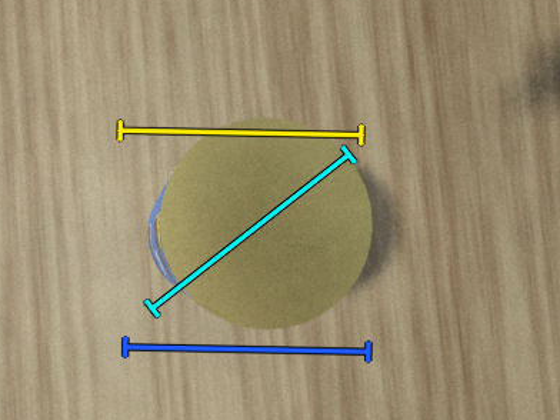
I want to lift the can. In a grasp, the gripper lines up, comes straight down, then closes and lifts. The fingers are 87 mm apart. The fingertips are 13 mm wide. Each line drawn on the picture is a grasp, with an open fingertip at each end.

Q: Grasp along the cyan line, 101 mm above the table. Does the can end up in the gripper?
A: Yes
